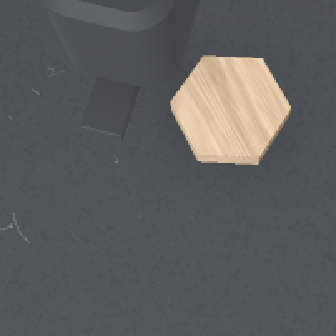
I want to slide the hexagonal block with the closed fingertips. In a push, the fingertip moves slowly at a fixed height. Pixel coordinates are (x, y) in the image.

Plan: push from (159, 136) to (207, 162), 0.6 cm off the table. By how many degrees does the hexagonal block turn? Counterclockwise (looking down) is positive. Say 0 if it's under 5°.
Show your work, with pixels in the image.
In the image, it goes mostly right.
The center of mass is at (230, 109).
The push's line passes below the center of mass.
Pushing right, below the center of mass, turns it counterclockwise.
Answer: 22
